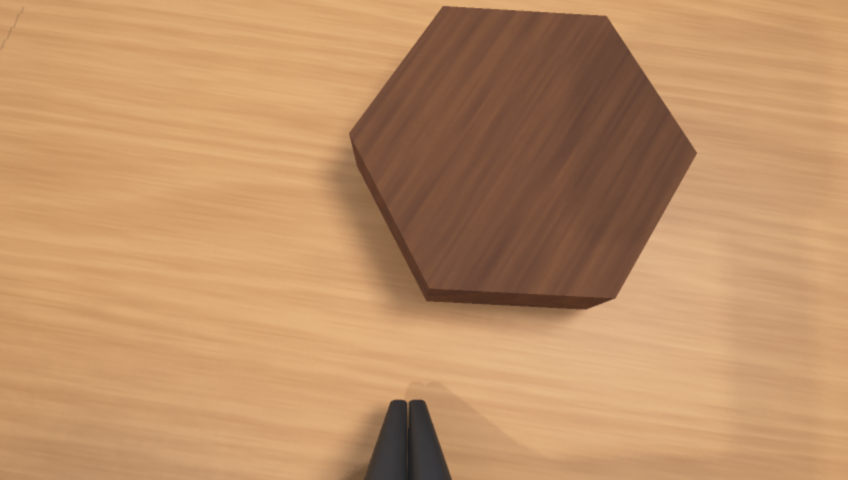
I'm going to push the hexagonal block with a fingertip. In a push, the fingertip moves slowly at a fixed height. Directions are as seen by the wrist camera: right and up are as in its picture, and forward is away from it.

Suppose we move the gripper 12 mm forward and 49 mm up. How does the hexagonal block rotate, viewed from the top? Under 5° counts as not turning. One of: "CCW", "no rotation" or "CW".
CW

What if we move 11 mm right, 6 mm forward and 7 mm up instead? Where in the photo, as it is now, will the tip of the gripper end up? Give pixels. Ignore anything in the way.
[455, 378]

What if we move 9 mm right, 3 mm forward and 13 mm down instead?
[448, 467]
